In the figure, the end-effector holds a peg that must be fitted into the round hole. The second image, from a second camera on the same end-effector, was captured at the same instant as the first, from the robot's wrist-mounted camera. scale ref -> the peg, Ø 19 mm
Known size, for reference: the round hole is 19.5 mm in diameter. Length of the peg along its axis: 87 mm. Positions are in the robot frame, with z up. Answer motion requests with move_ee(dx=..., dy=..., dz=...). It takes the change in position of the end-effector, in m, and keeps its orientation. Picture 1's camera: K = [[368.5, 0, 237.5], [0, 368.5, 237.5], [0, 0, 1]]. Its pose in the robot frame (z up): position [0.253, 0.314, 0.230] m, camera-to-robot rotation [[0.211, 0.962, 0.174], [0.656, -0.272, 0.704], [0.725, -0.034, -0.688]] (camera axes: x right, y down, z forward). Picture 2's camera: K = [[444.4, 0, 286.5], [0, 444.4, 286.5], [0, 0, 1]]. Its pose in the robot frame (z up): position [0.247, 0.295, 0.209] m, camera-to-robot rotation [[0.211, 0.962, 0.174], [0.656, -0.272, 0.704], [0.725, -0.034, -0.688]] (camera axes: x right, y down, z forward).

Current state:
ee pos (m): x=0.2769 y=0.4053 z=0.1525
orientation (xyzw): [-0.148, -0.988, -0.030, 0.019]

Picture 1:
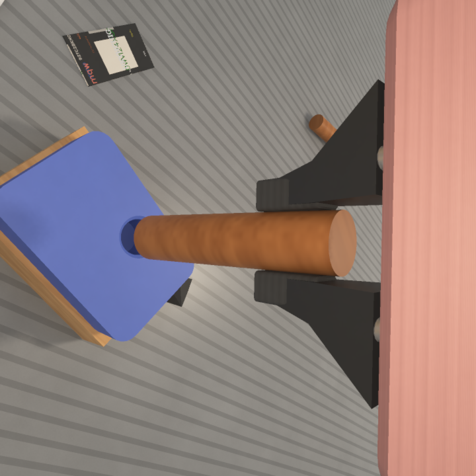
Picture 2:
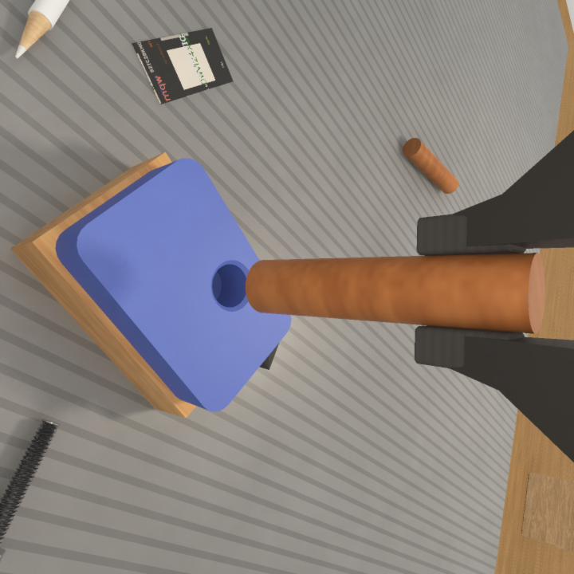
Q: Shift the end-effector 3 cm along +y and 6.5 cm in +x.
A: move_ee(dx=0.0650, dy=0.0300, dz=0.0000)

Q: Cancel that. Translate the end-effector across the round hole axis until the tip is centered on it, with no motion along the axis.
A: move_ee(dx=0.0042, dy=0.0144, dz=0.0008)
